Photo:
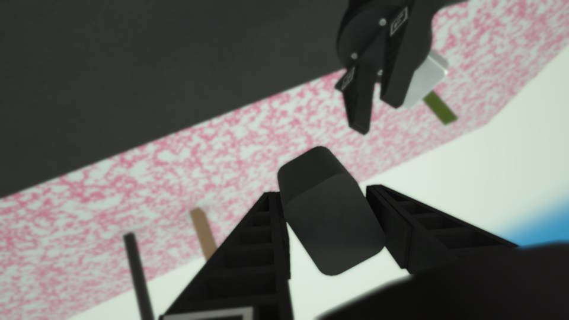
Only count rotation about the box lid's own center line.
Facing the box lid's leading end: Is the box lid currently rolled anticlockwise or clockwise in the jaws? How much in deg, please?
28° clockwise

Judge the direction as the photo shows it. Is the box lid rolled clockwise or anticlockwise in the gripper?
anticlockwise
